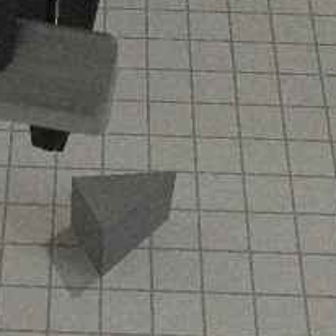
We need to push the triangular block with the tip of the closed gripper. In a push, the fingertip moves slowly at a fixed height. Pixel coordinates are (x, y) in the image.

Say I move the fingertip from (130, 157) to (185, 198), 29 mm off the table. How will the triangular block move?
It slides, and turns clockwise by about 20° (seen from above).
